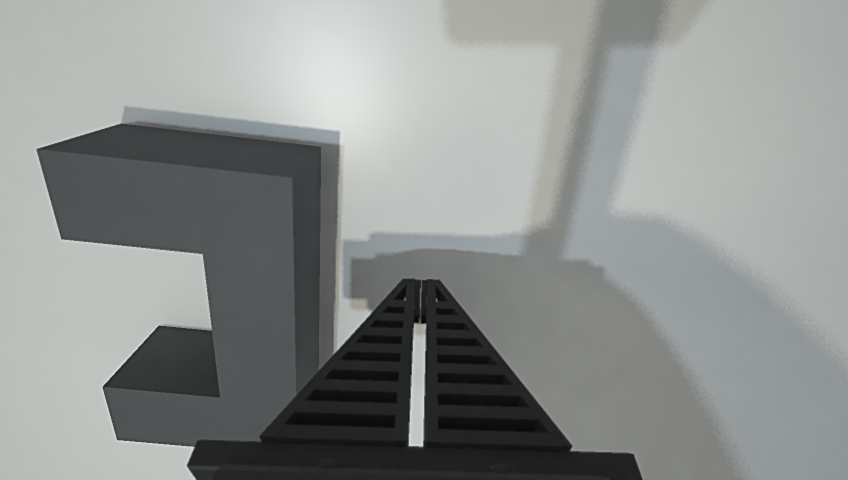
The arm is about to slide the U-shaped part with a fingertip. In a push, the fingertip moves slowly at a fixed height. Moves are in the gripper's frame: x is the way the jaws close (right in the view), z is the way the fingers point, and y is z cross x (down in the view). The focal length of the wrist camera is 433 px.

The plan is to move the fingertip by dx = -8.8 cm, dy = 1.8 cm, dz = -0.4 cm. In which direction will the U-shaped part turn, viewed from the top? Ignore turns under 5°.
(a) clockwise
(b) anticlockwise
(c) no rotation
c

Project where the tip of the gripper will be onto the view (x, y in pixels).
[167, 321]

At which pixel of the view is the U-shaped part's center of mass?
[231, 301]

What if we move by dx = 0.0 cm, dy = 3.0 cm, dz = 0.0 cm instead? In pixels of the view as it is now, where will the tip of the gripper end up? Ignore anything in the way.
[419, 341]
